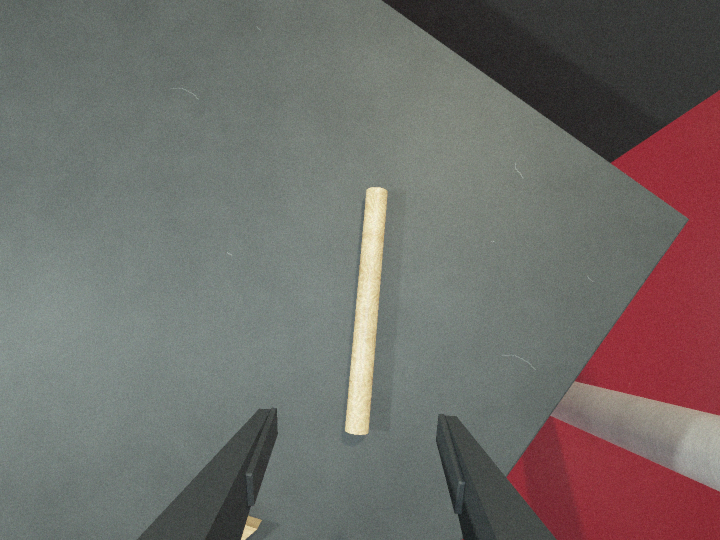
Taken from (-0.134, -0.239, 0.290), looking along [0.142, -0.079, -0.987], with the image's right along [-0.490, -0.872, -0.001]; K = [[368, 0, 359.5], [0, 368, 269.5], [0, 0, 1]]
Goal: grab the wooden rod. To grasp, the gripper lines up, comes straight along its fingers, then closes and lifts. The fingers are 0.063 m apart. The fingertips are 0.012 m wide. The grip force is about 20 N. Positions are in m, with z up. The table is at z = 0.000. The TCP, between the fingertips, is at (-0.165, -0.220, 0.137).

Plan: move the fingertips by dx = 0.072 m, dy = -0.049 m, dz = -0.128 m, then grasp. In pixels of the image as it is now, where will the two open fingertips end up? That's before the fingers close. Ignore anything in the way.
(327, 262) and (409, 265)

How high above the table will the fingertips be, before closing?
0.009 m

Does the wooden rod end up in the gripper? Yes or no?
Yes

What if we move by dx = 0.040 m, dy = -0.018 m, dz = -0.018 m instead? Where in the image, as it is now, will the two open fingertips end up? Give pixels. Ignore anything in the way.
(281, 311) and (418, 316)

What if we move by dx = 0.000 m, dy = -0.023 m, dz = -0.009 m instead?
(331, 387) and (479, 392)
